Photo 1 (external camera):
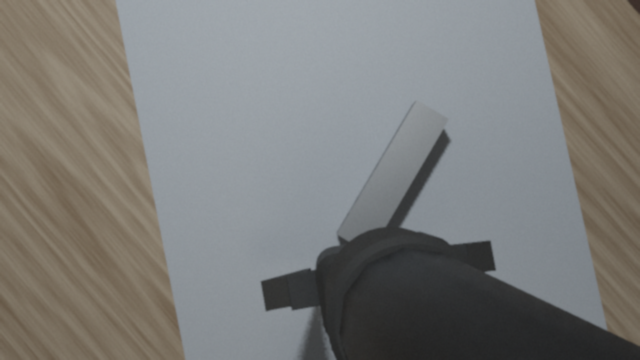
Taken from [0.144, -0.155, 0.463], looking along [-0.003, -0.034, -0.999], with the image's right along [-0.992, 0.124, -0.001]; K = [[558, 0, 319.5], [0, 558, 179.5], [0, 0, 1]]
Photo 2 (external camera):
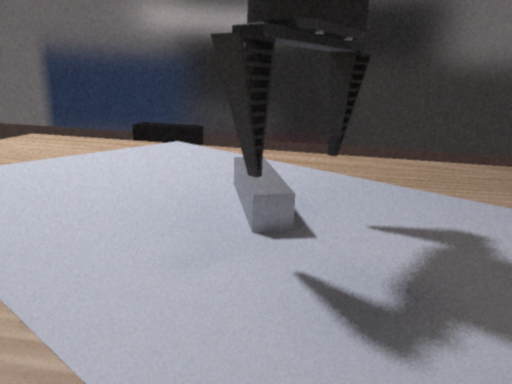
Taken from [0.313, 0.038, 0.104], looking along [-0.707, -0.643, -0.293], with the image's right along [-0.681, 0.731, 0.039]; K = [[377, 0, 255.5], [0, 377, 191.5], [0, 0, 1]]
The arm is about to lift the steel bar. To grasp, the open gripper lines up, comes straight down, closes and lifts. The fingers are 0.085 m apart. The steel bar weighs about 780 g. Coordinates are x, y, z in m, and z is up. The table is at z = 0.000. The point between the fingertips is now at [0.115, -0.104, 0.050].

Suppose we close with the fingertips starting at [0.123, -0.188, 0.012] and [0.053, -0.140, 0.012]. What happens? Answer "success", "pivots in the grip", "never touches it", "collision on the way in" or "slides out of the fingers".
success
